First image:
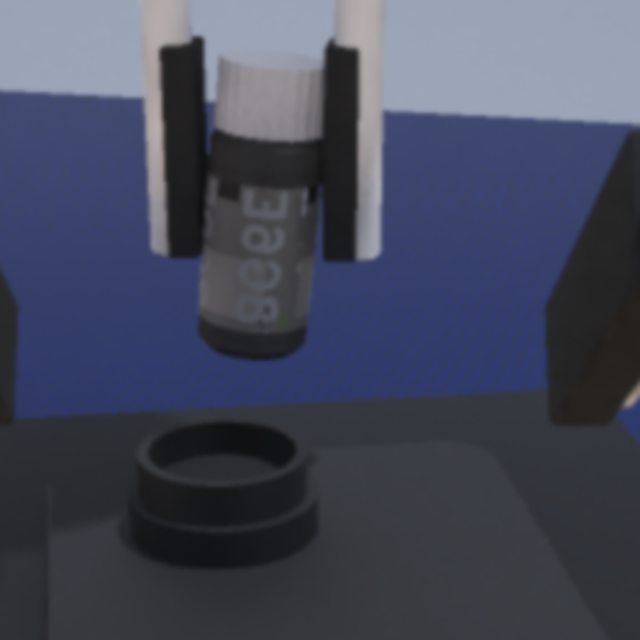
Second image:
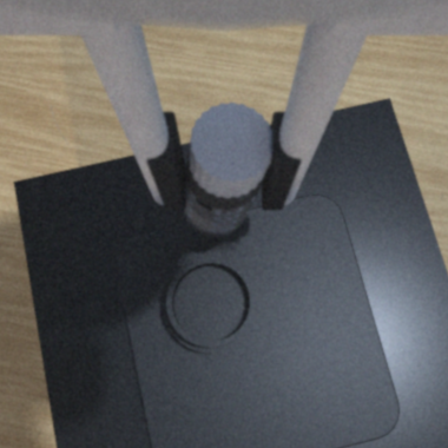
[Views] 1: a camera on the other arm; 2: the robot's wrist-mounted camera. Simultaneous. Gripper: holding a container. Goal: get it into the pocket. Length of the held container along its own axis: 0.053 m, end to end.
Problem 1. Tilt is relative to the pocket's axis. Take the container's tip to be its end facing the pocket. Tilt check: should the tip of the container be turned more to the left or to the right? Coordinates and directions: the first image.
right
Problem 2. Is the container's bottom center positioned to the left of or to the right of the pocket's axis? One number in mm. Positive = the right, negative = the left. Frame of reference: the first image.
5.7
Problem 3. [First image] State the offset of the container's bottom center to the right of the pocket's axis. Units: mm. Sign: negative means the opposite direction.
5.7
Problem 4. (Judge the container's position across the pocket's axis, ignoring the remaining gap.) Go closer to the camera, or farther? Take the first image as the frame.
Closer.
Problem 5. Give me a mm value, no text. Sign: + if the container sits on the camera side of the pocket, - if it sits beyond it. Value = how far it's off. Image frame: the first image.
-29.5
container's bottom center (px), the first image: (250, 345)
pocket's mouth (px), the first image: (222, 450)
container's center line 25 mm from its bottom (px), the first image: (261, 216)
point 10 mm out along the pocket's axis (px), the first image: (220, 397)
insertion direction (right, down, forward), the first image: [0.01, 0.89, 0.45]
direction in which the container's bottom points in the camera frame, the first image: [-0.09, 0.89, 0.44]
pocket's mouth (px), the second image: (211, 301)
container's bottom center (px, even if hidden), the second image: (215, 208)
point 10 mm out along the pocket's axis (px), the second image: (210, 298)
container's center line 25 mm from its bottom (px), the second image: (221, 182)
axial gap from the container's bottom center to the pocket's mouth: 8.8 mm
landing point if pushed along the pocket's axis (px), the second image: (215, 215)
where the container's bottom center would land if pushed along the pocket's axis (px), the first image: (251, 388)
